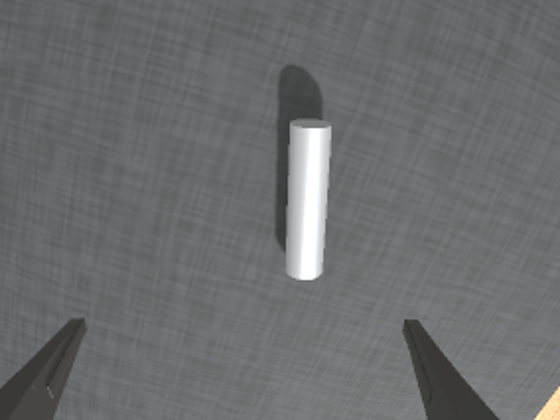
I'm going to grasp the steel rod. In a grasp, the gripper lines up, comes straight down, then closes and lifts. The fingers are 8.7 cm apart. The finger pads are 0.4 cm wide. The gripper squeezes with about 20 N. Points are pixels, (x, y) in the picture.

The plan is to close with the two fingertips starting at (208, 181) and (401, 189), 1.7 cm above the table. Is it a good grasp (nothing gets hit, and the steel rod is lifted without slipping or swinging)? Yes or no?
No
